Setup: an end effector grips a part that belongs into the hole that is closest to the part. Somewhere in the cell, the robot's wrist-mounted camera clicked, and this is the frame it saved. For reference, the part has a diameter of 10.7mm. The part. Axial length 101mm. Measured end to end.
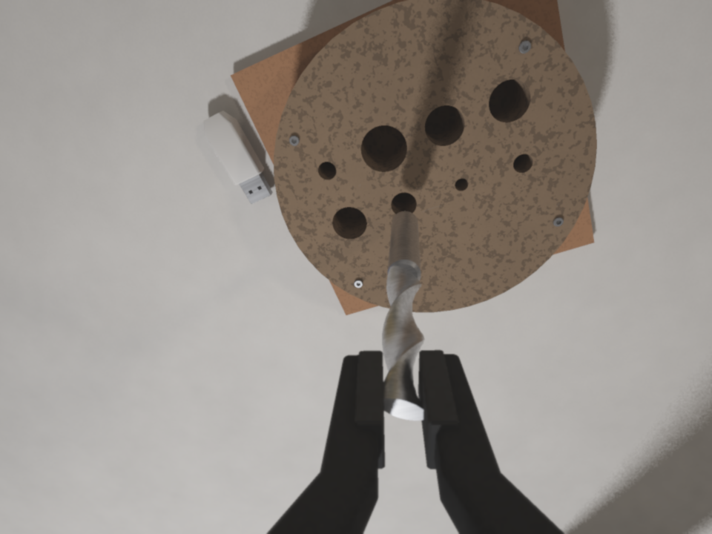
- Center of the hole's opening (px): (403, 204)
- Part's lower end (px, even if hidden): (404, 222)
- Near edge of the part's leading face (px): (403, 212)
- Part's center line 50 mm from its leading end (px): (403, 283)
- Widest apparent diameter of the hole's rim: 26 px
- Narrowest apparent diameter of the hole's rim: 24 px
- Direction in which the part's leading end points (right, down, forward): [0.11, -0.46, 0.88]
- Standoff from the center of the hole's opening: 13 mm
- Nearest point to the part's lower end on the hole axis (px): (404, 215)
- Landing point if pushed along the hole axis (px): (403, 211)
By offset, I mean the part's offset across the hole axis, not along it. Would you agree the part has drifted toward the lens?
No
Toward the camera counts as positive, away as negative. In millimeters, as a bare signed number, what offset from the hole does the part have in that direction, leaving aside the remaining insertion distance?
-3
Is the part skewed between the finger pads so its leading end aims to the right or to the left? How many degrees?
Right, 3.7°
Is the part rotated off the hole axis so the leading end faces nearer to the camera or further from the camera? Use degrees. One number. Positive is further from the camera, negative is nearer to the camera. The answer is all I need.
0.8
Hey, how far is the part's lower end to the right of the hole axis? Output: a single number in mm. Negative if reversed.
0
